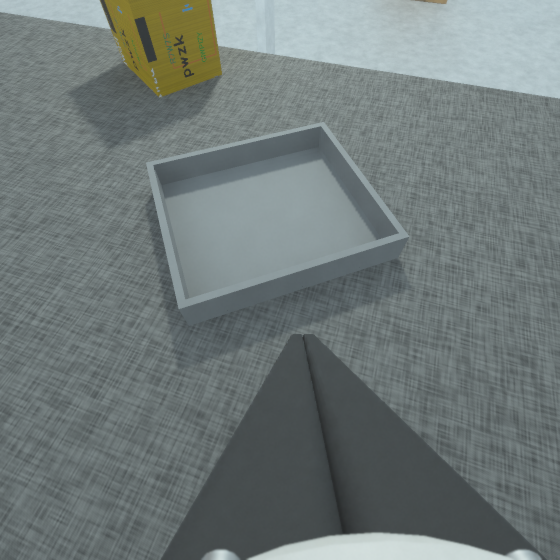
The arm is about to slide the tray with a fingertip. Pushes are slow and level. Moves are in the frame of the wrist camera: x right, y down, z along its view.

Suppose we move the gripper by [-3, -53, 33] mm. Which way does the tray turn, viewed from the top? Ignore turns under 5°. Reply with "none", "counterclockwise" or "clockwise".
counterclockwise

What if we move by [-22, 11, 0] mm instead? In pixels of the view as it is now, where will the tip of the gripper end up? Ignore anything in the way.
[256, 361]
